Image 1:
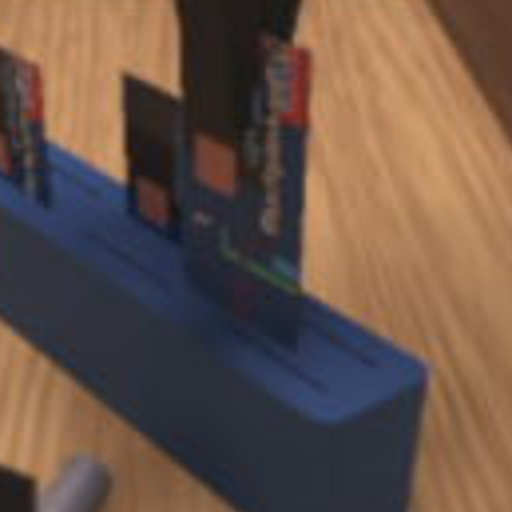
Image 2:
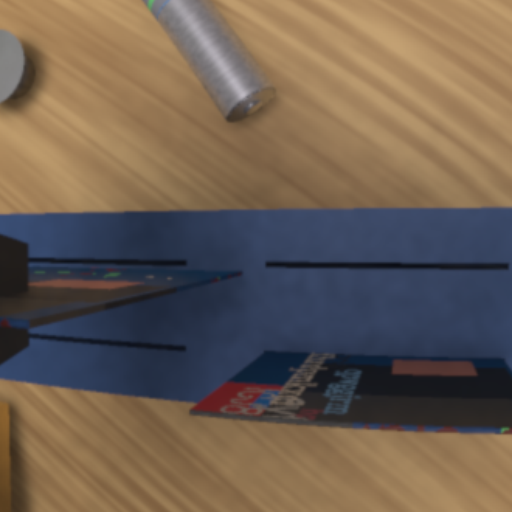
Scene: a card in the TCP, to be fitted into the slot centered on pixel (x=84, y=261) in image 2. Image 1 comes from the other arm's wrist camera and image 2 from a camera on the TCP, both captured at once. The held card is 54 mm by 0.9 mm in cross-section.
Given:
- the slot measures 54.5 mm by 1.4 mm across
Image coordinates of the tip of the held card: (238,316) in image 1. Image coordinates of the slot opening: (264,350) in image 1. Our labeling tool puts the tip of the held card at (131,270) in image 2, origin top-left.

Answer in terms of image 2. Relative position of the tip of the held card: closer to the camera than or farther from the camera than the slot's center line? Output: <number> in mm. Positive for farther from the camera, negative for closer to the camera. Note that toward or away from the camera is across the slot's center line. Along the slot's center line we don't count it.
-14.6
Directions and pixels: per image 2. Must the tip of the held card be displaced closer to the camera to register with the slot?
no
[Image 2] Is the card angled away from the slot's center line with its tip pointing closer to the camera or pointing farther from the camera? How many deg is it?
farther, 1 degree
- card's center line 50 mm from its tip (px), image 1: (239,158)
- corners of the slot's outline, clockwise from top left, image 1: (208,315), (212,314), (326,389), (322,391)
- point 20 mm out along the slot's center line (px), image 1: (267,291)
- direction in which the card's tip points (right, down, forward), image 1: [0.01, 0.78, 0.63]
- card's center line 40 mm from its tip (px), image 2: (41,282)
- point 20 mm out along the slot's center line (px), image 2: (41,264)
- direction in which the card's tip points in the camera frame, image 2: [0.42, 0.00, 0.91]
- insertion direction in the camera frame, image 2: [0.43, 0.00, 0.90]
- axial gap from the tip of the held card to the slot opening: 4.3 mm
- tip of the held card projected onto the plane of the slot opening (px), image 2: (138,269)
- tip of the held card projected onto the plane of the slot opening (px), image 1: (237,328)
